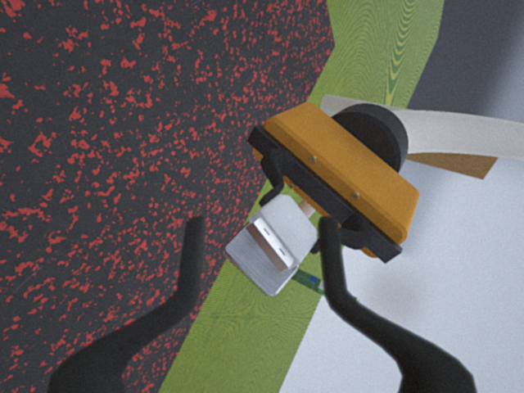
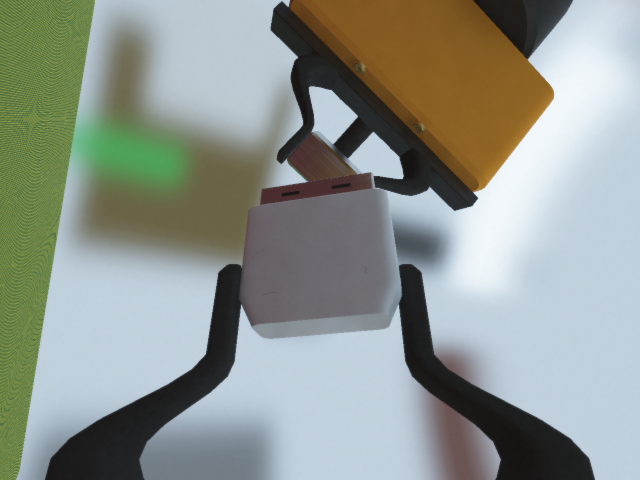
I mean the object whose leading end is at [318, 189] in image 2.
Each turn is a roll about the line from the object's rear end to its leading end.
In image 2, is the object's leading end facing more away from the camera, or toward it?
Away

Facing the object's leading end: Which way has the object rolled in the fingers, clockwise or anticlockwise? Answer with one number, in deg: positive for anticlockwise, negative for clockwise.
-12

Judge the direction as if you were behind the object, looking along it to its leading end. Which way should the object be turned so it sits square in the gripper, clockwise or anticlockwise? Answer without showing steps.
Clockwise

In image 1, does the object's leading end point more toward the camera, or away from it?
Toward
